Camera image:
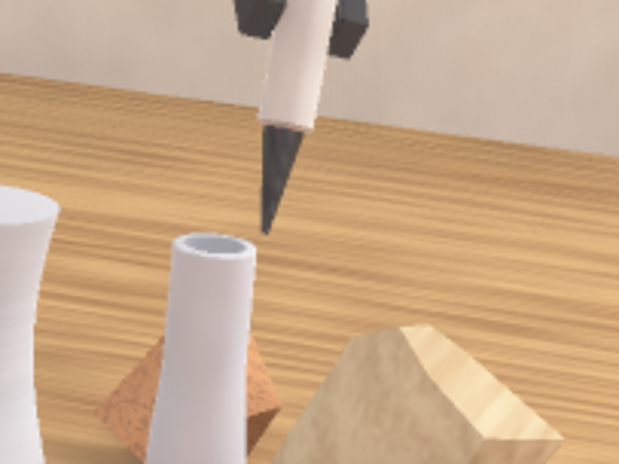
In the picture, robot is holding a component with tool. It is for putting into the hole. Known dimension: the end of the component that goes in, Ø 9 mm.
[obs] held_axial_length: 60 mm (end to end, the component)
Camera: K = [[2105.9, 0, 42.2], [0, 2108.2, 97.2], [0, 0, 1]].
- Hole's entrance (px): (214, 244)
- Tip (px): (264, 233)
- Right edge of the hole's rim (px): (246, 247)
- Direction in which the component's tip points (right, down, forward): [-0.20, 0.97, -0.11]
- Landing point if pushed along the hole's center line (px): (263, 240)
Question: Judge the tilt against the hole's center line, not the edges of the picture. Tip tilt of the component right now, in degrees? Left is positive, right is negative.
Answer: +5°
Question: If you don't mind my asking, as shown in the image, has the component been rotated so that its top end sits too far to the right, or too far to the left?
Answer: Its top end sits 5° too far to the right.
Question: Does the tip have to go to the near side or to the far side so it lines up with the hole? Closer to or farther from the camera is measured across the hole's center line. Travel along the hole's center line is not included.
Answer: Near side
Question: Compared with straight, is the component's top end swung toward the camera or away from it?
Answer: The top end is swung away from the camera.
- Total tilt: 20 degrees
